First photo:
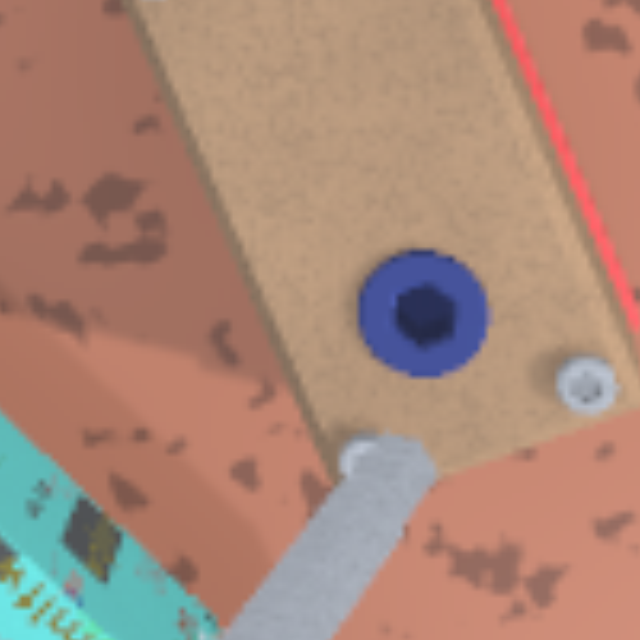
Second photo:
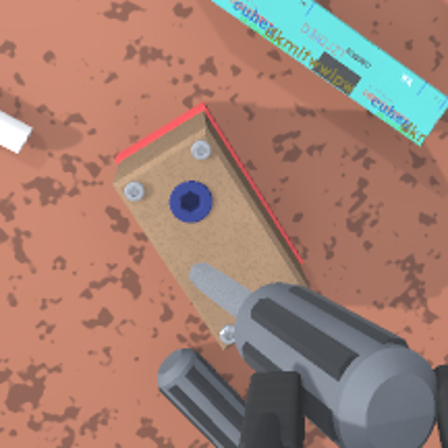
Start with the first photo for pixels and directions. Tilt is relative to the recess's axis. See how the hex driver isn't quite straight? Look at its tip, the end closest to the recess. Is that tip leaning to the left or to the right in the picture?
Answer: Right
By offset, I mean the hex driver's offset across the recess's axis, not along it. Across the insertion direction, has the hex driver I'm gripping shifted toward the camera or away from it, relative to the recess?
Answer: It has shifted toward the camera.
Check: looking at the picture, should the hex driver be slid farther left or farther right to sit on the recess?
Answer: Farther right
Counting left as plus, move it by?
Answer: -1.3 mm
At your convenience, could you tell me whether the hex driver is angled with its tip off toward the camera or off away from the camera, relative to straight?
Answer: Toward
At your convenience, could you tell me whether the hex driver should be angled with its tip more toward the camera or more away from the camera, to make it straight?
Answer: Away
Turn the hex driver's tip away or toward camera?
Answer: away
